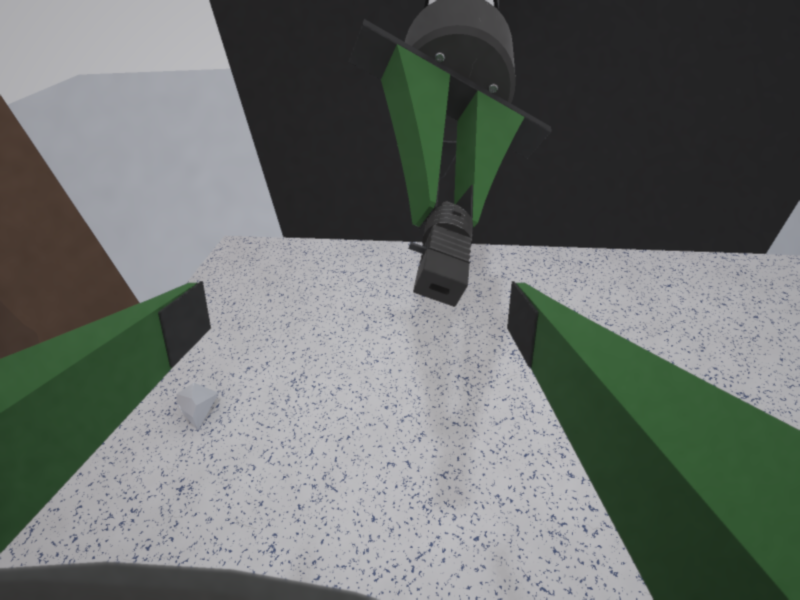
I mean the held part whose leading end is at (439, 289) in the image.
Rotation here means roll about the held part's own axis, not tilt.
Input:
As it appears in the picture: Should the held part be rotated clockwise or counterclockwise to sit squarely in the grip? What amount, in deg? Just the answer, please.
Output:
9.3° clockwise
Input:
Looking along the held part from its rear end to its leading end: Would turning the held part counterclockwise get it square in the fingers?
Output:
Yes
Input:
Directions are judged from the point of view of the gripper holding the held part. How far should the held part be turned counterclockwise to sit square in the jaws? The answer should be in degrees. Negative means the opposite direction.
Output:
9.3
